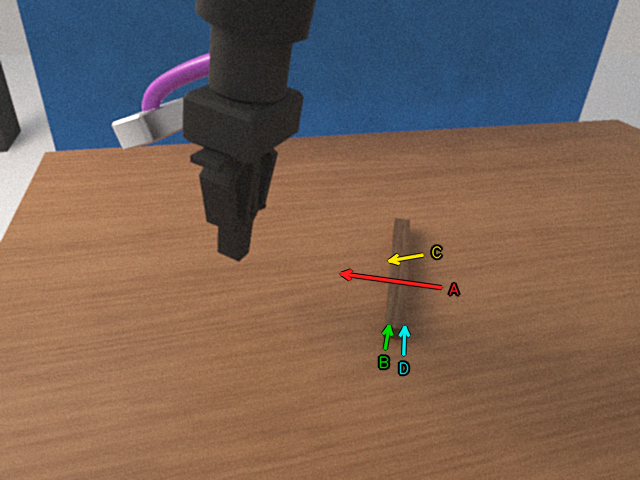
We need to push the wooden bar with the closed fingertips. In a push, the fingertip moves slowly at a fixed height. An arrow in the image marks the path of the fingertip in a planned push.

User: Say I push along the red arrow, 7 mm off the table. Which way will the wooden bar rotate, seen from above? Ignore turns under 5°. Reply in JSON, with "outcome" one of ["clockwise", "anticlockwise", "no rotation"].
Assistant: {"outcome": "clockwise"}
